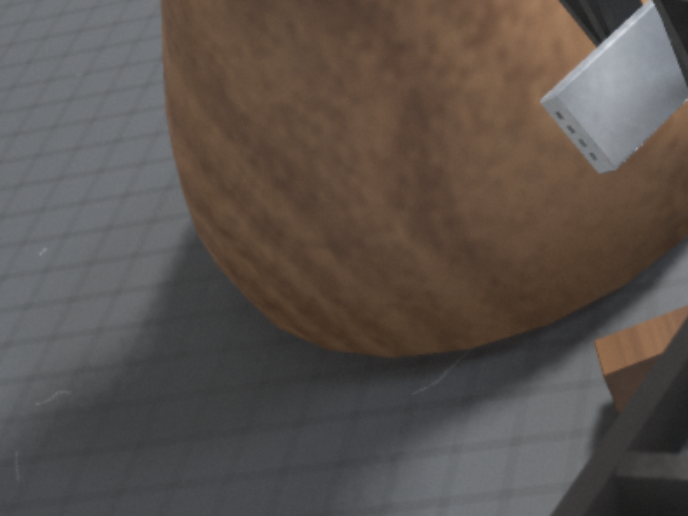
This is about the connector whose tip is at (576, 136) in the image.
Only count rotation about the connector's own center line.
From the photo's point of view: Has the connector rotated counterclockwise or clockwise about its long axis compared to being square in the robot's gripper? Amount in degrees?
30° counterclockwise
